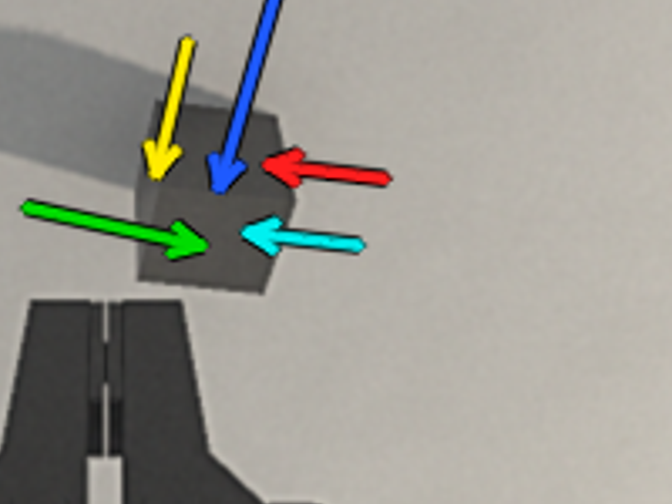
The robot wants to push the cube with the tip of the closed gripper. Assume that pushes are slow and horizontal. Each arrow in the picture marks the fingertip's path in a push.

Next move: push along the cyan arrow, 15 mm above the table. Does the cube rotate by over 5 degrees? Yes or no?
Yes
